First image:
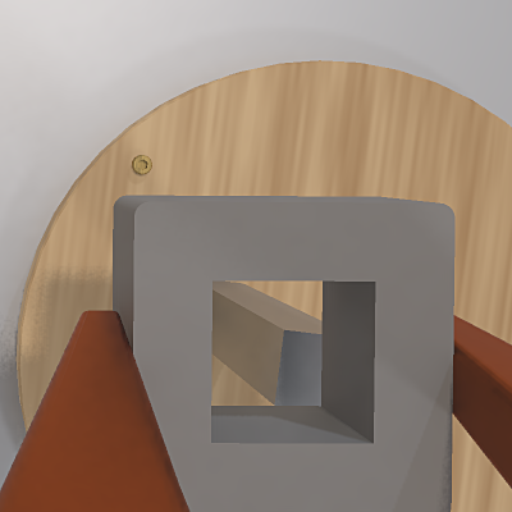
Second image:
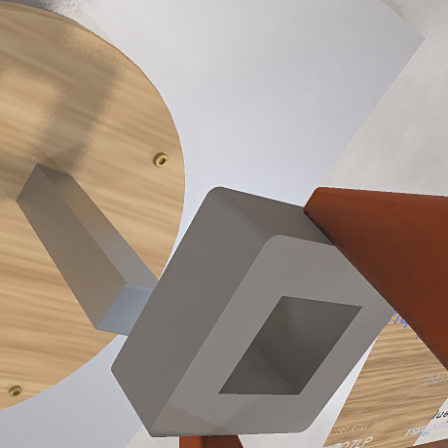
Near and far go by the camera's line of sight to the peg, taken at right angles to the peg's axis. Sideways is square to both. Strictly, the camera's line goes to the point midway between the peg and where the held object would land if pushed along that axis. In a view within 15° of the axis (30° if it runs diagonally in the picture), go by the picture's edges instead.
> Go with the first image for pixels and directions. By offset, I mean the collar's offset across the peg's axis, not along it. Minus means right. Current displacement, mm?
15 mm
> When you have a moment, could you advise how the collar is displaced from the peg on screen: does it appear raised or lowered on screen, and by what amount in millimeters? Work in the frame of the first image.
Raised, 9 mm
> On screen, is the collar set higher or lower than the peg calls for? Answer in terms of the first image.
higher
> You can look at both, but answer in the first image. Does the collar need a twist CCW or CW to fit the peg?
It needs a 6.6° twist CW.
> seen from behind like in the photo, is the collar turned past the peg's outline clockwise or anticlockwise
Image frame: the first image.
anticlockwise
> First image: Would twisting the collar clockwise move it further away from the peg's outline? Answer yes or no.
No
